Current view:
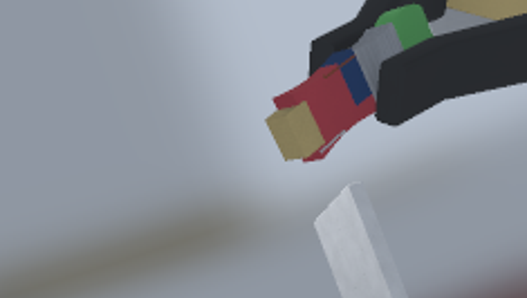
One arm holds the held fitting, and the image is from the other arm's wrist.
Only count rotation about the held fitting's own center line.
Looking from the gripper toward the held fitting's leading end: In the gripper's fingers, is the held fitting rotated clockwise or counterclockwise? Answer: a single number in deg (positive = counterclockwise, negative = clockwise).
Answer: -28
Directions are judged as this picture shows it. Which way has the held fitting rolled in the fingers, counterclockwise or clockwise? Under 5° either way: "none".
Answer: counterclockwise
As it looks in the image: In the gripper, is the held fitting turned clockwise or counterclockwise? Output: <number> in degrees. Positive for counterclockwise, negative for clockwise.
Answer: 28
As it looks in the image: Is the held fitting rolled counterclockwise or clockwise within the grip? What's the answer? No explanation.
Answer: counterclockwise
